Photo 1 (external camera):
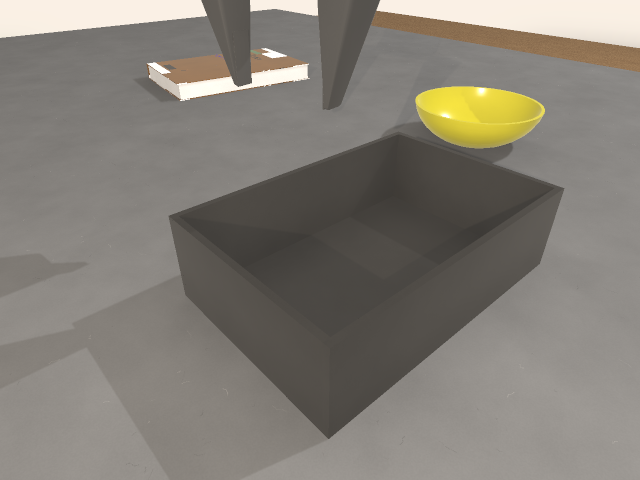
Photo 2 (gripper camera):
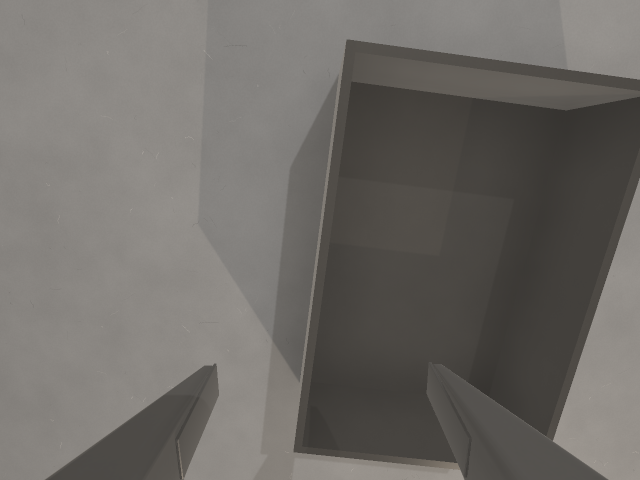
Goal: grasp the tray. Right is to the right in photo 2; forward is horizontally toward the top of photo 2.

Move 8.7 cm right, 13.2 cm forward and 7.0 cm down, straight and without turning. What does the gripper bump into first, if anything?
The tray
